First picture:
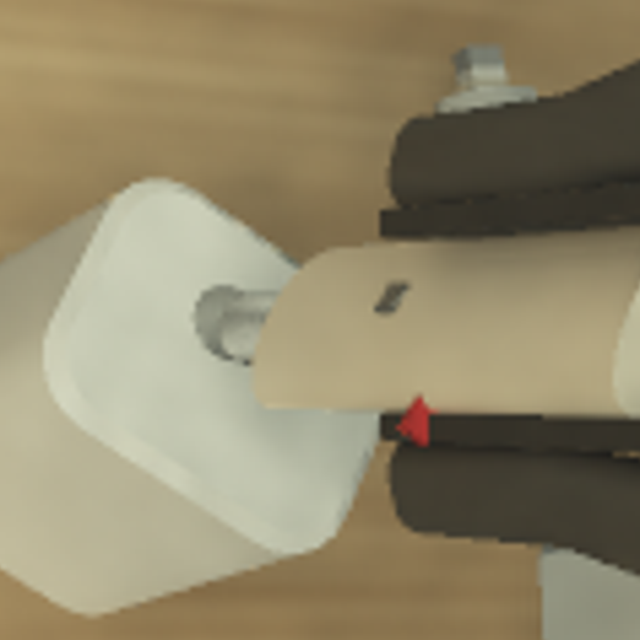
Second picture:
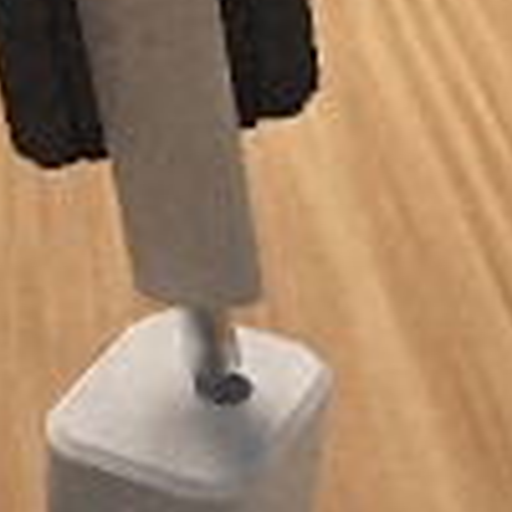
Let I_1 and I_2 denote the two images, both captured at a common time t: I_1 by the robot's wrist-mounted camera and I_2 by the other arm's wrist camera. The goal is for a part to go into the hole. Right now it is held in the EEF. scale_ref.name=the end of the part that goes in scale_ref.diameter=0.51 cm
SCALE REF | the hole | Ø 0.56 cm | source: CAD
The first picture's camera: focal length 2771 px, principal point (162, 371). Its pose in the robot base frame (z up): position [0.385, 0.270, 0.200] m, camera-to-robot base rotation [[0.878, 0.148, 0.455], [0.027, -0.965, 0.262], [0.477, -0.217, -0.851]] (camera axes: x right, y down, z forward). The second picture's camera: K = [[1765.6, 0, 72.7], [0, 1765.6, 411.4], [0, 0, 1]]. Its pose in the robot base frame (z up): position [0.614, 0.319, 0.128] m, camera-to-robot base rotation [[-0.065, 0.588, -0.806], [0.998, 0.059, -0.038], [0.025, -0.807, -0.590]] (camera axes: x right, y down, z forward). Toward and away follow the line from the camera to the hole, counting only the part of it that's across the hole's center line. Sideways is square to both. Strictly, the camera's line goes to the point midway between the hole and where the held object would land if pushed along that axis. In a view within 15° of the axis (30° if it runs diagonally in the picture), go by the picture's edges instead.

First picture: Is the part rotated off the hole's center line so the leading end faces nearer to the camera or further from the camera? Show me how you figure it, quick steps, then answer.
Leading end at (249, 329)
30 mm back along its center line: (479, 323)
If it were straight, that would be at (493, 219)
The difference has a component of 48.2 px nearer to the camera
At about 12.72 px/mm, that's 48.2 / 12.72 = 3.8 mm
Its back end leans asin(3.8 / 30) = 7° that way, so its leading end points further from the camera
Answer: Further
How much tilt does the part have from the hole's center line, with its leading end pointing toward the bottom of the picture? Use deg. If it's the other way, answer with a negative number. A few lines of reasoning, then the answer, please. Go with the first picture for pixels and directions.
Leading end at (249, 329)
30 mm back along its center line: (479, 323)
If it were straight, that would be at (493, 219)
The difference has a component of 88.4 px toward the bottom of the picture
At about 16.06 px/mm, that's 88.4 / 16.06 = 5.5 mm
Its back end leans asin(5.5 / 30) = 11° that way, so its leading end points toward the top of the picture
Answer: -11
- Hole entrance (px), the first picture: (227, 322)
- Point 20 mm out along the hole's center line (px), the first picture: (378, 252)
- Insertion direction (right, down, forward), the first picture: [-0.48, 0.22, 0.85]
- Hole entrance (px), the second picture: (223, 387)
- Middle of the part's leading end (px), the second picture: (213, 366)
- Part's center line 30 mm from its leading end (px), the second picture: (158, 68)
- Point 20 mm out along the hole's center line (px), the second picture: (240, 199)
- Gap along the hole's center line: 2.6 mm
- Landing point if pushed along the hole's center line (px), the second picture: (211, 388)
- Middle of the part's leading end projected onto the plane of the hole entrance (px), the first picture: (231, 337)
